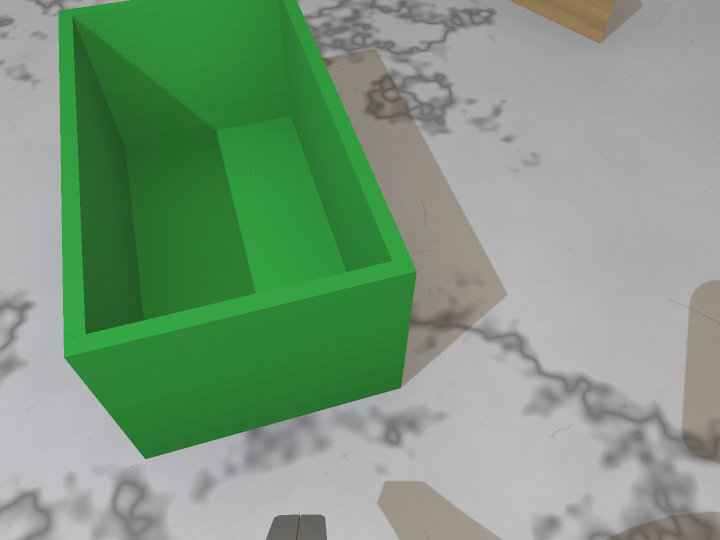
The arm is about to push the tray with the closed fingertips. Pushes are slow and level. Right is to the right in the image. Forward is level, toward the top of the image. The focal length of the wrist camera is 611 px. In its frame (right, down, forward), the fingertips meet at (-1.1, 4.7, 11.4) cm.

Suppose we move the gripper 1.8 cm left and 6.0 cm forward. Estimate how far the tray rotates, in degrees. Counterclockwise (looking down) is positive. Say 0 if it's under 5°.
0

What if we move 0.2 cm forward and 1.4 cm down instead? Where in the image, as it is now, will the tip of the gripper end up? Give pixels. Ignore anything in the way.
(306, 531)

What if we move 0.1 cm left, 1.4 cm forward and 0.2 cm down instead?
(298, 451)

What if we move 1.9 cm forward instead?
(305, 427)
